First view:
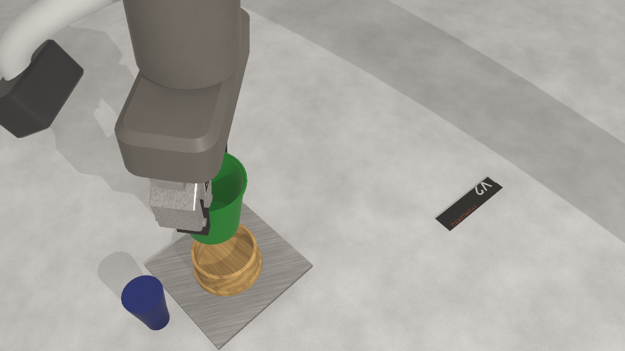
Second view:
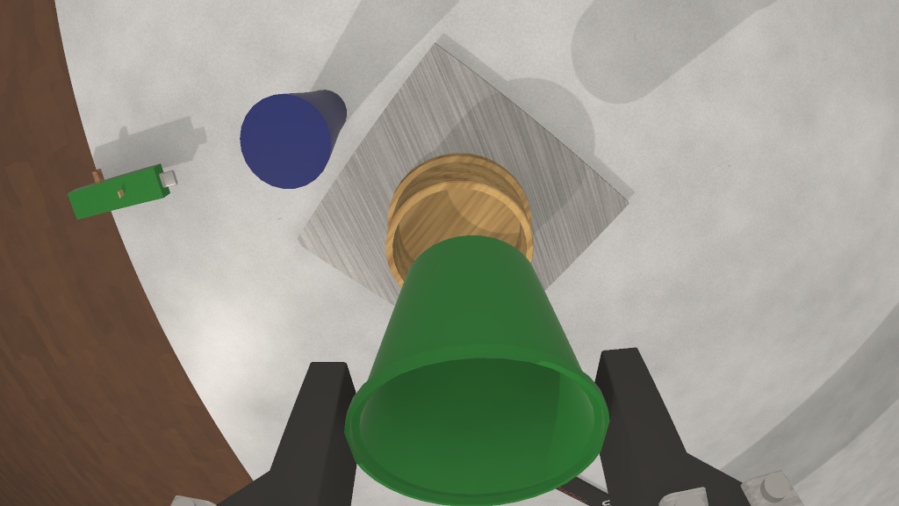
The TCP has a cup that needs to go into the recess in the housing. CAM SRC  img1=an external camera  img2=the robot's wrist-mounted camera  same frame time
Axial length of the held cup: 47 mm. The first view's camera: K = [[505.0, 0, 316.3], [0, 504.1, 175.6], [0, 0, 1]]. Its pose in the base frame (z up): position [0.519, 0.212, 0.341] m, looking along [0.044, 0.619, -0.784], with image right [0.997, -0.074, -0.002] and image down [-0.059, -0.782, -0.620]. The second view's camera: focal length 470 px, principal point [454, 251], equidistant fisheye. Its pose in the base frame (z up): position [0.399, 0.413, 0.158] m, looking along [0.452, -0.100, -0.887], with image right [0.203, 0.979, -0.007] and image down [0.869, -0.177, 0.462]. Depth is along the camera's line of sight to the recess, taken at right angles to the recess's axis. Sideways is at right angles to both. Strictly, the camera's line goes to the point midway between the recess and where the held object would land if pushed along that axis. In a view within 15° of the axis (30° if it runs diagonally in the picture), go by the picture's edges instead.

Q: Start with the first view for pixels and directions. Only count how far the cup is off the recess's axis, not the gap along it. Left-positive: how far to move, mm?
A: -2 mm
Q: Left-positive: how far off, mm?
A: 2 mm
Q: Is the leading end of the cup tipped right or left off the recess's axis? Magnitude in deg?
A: 4° left
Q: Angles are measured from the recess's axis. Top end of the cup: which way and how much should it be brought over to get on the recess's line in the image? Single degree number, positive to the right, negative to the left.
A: -4°
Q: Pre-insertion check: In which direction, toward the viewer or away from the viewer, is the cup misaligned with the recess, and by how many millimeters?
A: Away from the viewer, 4 mm
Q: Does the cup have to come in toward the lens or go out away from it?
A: in
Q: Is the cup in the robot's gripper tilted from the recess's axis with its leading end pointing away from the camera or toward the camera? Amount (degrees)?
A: 2° away
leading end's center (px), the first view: [213, 222]
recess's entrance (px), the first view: [223, 248]
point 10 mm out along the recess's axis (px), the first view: [221, 241]
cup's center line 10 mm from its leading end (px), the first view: [212, 214]
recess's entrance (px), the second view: [459, 252]
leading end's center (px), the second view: [471, 294]
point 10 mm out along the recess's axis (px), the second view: [459, 267]
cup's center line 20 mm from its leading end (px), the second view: [473, 347]
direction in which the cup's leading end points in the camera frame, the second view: [0.00, -0.52, 0.85]
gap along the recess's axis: 30 mm
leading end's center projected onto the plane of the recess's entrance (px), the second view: [468, 242]
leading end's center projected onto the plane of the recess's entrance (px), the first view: [220, 244]
